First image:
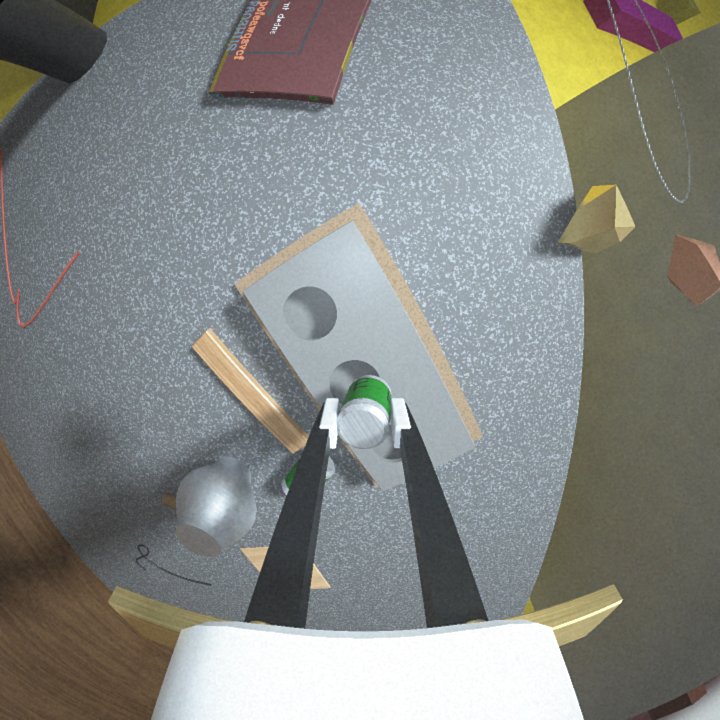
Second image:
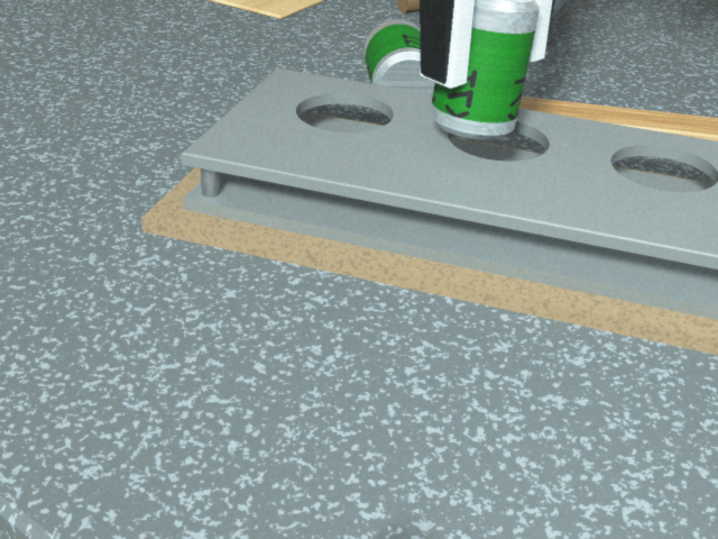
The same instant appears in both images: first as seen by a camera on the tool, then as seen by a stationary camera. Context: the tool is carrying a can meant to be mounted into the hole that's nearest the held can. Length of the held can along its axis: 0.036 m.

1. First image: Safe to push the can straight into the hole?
Not yet. Swing the can's rear end 7 degrees right, pivoting on its leading end. Move the can 8 mm left and 3 mm closer to the camera. Then slide it straight in.
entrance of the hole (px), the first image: [354, 384]
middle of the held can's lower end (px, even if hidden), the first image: [369, 393]
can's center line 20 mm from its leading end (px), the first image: [365, 411]
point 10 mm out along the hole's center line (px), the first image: [354, 392]
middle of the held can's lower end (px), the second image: [471, 126]
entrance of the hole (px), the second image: [498, 138]
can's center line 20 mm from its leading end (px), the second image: [484, 54]
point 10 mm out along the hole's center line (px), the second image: [502, 105]
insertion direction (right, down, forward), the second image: [-0.05, 0.84, 0.53]
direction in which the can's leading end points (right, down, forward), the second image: [-0.13, 0.88, 0.46]
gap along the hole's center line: 4 mm
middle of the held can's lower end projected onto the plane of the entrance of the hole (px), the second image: [469, 141]
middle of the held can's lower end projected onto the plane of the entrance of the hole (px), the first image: [369, 390]
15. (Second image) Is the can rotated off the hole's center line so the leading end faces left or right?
left
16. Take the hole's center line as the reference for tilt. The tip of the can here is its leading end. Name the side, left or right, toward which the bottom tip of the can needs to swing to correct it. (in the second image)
right
